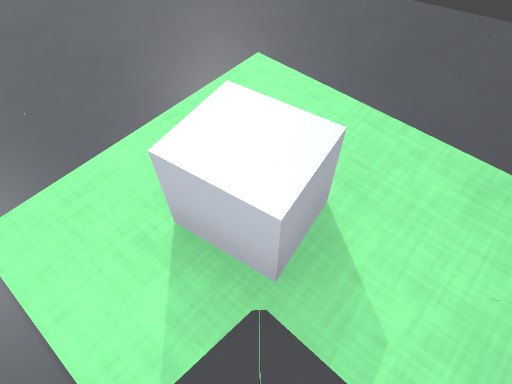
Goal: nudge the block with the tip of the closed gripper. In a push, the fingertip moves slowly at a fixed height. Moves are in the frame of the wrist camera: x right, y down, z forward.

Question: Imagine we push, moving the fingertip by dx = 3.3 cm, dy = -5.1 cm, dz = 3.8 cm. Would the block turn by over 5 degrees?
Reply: No.

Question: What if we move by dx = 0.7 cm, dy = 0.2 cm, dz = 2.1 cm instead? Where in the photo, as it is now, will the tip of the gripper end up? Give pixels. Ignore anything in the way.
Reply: (273, 311)
